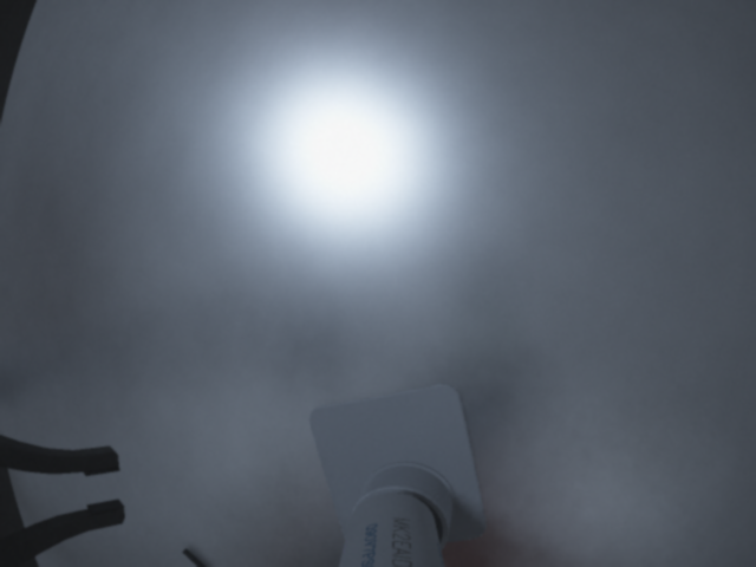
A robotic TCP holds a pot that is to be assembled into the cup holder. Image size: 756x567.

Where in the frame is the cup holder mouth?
(398, 529)

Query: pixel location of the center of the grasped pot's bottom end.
(392, 528)

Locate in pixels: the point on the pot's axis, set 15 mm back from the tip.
(391, 546)

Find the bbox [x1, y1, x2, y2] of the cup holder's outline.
[356, 492, 443, 562]

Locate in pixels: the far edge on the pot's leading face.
(380, 558)

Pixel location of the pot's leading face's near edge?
(404, 494)

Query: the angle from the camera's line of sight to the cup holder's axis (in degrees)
35.3

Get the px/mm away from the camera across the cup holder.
1.6

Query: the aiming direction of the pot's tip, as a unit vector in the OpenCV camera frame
[0.03, -0.01, 1.00]

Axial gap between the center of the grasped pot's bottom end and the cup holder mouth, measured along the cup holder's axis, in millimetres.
12.5 mm

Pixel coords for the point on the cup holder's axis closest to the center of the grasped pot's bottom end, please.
(393, 543)

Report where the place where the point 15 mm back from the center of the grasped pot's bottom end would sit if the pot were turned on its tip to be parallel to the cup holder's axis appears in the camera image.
(385, 545)

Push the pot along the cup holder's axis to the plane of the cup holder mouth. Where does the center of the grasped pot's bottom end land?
(397, 515)

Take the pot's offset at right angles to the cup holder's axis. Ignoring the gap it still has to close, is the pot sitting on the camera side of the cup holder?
Yes

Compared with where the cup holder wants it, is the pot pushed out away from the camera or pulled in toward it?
Pulled in

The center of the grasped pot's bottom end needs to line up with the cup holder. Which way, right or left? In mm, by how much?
3.2 mm right

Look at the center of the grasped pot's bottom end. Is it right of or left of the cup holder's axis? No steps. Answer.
Left

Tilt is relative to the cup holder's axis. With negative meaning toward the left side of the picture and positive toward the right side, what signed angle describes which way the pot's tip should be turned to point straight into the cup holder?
+11.1°

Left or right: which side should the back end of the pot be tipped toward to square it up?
Left
